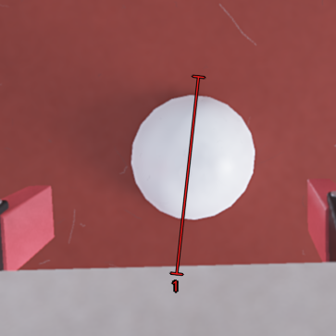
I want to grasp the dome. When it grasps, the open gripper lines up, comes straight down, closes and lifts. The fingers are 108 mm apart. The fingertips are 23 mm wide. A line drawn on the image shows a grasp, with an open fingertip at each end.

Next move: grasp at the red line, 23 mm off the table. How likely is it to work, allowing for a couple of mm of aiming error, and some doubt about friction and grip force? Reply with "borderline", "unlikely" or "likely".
unlikely
